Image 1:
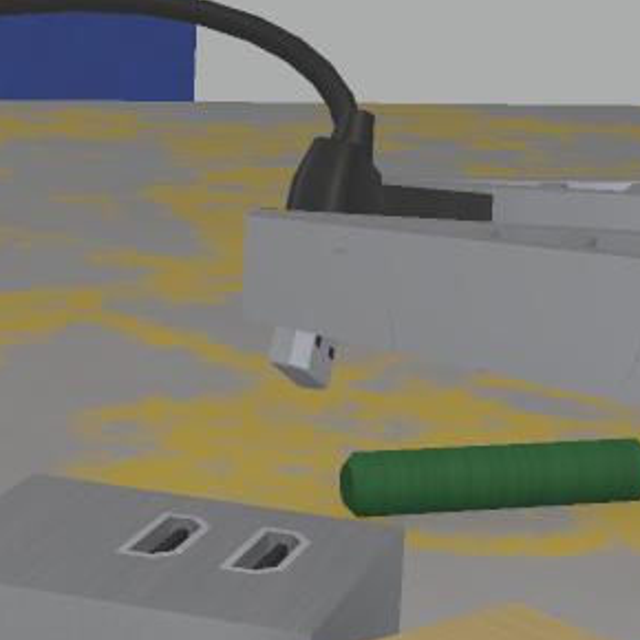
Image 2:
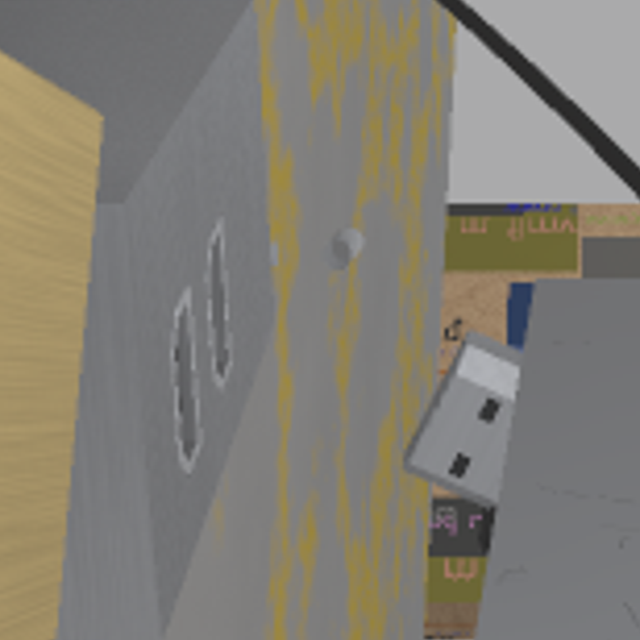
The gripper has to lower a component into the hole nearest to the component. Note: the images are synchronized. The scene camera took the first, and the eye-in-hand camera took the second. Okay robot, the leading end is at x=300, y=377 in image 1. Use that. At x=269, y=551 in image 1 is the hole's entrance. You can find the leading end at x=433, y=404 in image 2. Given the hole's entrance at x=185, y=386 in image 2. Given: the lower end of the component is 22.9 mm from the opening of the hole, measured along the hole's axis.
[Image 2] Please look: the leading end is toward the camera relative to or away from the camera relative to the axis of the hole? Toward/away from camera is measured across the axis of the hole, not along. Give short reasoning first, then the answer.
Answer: Image 2: leading end at x=433, y=404, hole at x=185, y=386
Image 1: leading end at x=300, y=377, hole at x=269, y=551
Let g be the gap along the axis, d the offset away from image 2's camera, and s the offset downward in image 2
s ≈ 1.4 mm
In image 2 it looks 21.7 mm out along the axis: 0.97 g + 0.23 d = 21.7
In image 1 it looks 2.8 mm across the axis (right is positive): -0.64 d + 0.77 s = 2.8
Solving: g = 23.0 mm, d = -2.7 mm
So: Toward
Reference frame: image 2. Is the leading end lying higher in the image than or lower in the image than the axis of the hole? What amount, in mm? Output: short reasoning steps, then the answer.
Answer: Leading end at x=433, y=404, hole at x=185, y=386
Gap along the axis ≈ 22.9 mm
Pushed straight in, it lands at x=176, y=403
Its miss has a component of 16.4 px down in the image
Scale that way ≈ 11.65 px/mm
Offset = 16.4 / 11.65 = 1.4 mm
So: 1.4 mm lower
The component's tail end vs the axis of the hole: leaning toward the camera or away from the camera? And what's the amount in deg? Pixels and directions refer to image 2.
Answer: 13 degrees away
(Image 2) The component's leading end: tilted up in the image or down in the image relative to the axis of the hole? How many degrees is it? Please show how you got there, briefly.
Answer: Leading end at x=433, y=404
10 mm back along its center line: x=534, y=450
If it were straight, that would be at x=545, y=404
The difference has a component of 46.0 px down in the image
At about 11.85 px/mm, that's 46.0 / 11.85 = 3.9 mm
Its tail end leans asin(3.9 / 10) = 23° that way, so its leading end points up in the image
So: 23 degrees up
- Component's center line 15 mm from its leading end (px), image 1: x=325, y=261
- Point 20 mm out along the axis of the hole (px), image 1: x=276, y=397
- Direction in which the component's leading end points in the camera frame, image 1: [-0.21, 0.94, -0.27]
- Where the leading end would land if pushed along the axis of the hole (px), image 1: x=291, y=555
